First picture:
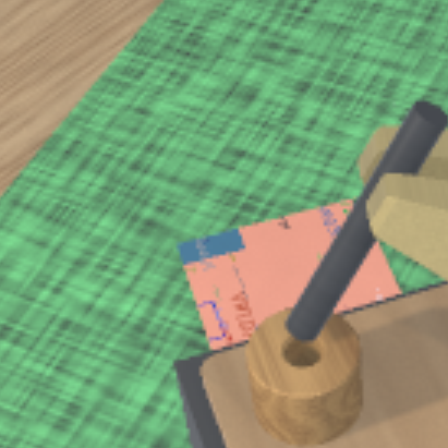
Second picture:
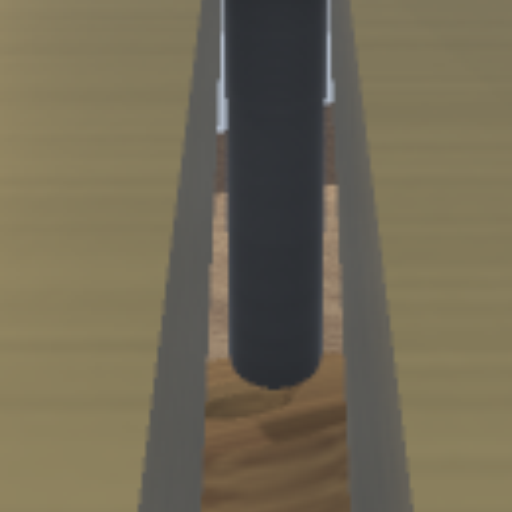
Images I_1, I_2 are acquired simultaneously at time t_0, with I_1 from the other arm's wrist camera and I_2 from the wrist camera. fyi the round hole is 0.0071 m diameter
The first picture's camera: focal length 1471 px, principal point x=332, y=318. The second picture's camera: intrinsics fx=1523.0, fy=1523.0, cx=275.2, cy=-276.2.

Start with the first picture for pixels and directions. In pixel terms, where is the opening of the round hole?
x=303, y=349
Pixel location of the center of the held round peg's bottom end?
x=301, y=329
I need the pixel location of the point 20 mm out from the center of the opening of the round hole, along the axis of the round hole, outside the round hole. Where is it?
x=296, y=281
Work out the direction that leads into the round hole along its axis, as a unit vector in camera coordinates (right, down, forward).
[0.04, 0.63, 0.78]
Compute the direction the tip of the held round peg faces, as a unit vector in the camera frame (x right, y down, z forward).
[-0.42, 0.69, 0.59]
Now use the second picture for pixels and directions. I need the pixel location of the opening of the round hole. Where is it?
x=242, y=397
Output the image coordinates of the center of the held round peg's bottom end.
x=275, y=353
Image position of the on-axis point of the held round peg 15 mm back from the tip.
x=275, y=184
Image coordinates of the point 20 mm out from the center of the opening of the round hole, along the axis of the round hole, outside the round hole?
x=208, y=117
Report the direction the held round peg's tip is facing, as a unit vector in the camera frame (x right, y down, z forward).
[0.00, 0.93, 0.37]
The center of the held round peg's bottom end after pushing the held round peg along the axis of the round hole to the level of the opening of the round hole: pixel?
x=280, y=393
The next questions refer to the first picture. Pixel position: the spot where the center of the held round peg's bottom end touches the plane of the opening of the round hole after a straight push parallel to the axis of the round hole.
x=302, y=338
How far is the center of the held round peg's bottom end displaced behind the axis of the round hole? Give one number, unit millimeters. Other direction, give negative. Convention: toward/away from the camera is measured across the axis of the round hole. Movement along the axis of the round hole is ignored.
2.8
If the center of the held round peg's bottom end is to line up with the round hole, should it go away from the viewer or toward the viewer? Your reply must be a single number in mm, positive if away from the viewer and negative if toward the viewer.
-2.8
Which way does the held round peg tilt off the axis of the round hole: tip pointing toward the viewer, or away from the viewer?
toward
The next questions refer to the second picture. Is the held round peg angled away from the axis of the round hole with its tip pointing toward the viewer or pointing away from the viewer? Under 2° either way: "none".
away
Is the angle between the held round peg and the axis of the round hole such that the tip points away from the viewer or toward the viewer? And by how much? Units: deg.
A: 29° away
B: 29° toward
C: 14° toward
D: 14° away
A
